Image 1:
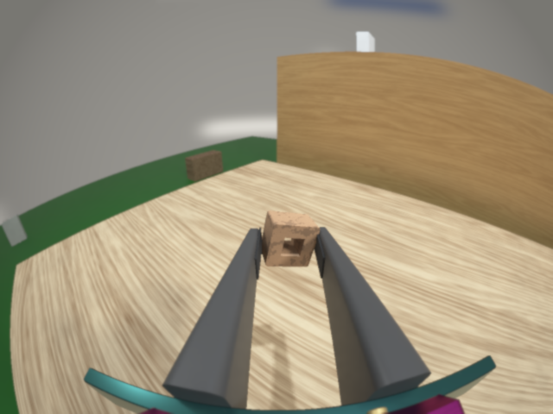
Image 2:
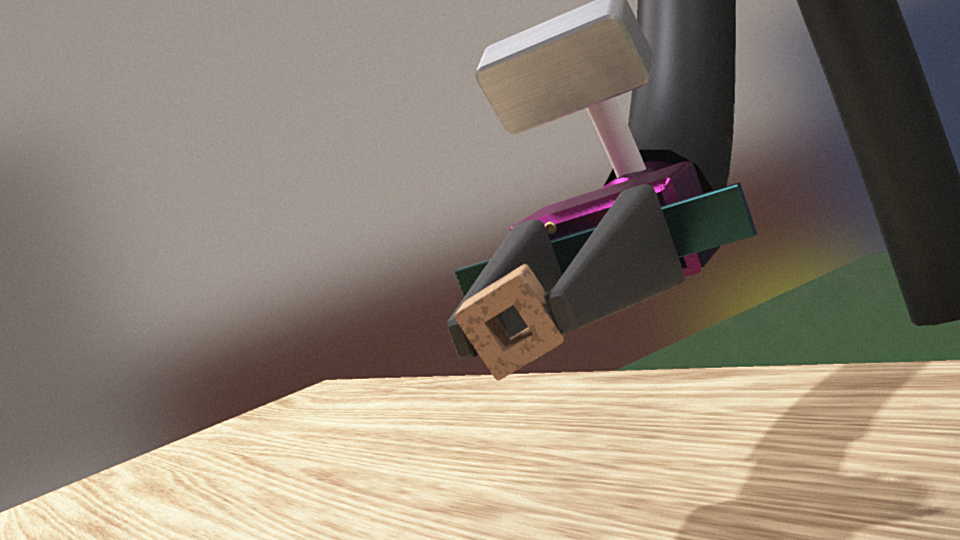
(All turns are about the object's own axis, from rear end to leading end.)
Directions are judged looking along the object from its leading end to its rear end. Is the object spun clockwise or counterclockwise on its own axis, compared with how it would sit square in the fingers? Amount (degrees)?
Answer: 13° counterclockwise
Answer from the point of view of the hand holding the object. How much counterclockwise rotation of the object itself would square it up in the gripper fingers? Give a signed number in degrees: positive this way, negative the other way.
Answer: +13
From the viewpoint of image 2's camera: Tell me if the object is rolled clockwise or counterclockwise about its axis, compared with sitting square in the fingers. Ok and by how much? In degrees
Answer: 13° counterclockwise
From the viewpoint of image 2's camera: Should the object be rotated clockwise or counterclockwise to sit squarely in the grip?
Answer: Clockwise
